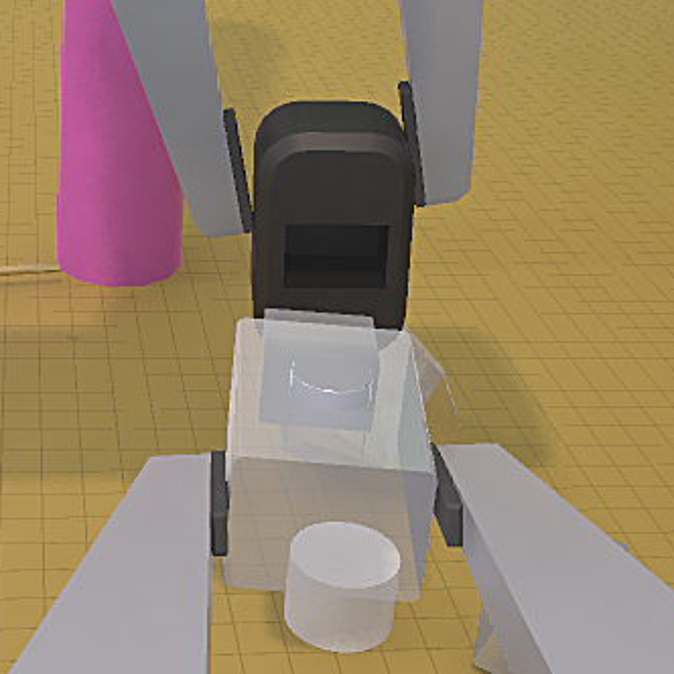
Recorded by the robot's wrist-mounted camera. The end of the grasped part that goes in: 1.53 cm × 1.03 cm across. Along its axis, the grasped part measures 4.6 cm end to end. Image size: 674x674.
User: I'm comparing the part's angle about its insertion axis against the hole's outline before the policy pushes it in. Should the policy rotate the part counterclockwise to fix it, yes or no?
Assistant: Yes.
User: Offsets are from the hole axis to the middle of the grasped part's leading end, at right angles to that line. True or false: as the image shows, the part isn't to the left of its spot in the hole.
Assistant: False
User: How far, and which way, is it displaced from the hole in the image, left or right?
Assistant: 5.1 mm left
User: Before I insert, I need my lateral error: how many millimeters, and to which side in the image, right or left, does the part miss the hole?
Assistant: 5.1 mm, left
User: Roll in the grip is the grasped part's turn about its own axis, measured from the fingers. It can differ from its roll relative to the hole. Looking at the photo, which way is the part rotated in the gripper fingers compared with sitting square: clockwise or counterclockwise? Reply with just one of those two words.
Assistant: clockwise
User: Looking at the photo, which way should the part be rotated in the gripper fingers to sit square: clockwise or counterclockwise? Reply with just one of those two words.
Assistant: counterclockwise
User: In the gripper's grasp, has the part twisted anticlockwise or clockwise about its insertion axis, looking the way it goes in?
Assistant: Clockwise
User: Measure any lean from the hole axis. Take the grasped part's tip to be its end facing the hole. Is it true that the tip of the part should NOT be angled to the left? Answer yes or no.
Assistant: no
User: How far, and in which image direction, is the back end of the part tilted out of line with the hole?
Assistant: 1.7° to the left
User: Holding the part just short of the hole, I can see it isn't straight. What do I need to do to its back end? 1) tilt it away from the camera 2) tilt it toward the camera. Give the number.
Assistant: 1
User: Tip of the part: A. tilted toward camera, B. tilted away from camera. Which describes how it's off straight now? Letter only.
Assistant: B
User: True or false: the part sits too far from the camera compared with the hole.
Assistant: True
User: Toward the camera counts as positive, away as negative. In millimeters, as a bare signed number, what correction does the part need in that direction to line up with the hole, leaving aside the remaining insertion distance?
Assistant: 0.9
